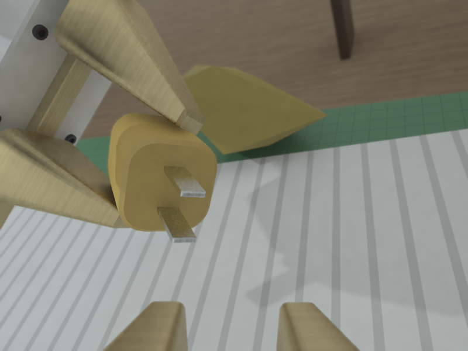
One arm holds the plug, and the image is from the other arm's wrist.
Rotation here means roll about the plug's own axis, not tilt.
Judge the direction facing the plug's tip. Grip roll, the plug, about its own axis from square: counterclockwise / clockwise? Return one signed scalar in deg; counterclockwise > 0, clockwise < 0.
22
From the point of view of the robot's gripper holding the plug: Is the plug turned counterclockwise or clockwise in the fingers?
clockwise
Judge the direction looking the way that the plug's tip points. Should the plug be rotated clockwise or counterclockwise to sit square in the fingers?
counterclockwise
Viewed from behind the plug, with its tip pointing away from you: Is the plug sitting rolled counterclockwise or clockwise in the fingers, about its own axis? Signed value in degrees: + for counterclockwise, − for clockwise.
-22
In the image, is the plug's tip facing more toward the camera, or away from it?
toward
